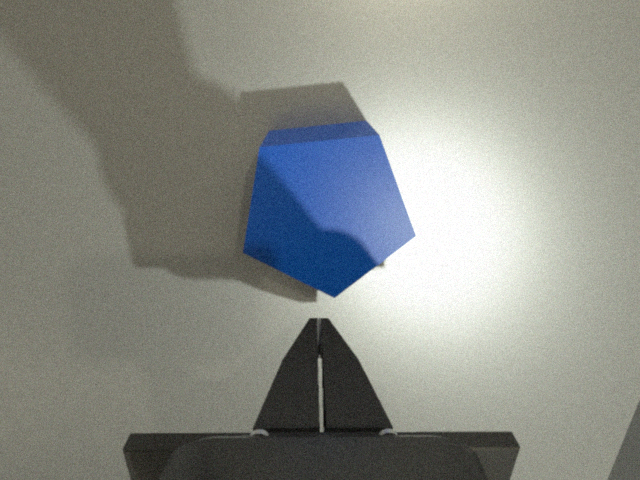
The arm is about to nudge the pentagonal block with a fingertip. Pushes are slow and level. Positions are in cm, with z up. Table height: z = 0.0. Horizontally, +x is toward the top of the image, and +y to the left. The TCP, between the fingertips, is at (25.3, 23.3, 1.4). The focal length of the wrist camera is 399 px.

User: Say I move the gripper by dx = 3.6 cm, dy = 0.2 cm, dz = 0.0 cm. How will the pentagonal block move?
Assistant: It slides along with almost no turn.
